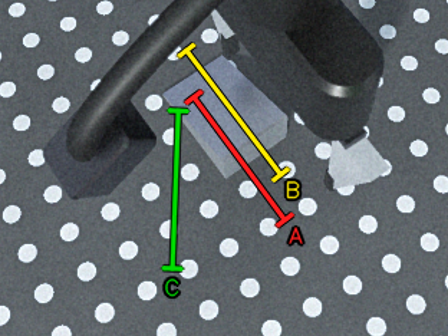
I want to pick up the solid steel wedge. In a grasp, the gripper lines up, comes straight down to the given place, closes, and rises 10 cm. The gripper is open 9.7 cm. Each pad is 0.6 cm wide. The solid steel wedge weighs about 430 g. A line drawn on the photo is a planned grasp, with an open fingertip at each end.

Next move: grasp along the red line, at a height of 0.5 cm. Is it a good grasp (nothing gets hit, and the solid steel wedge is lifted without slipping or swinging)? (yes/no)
no
